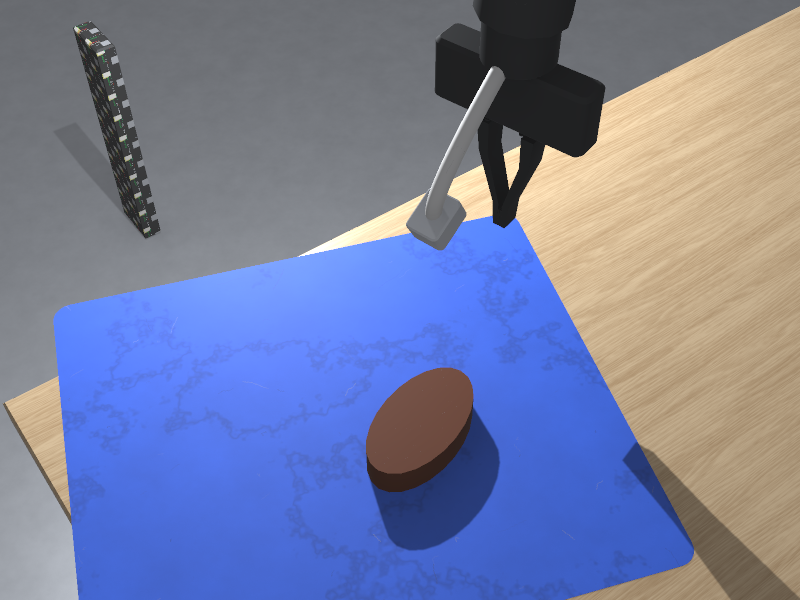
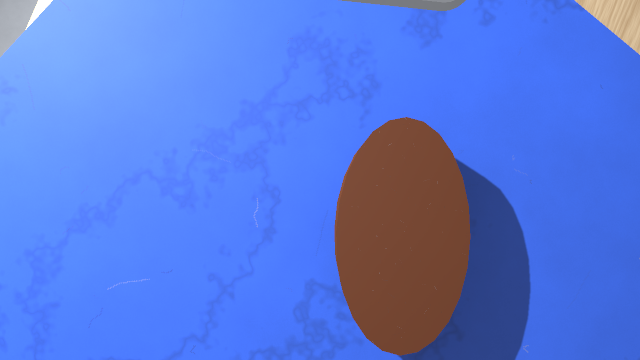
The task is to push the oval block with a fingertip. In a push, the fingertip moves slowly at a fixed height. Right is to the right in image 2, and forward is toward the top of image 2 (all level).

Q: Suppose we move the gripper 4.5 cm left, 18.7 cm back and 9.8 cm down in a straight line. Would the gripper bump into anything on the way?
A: No
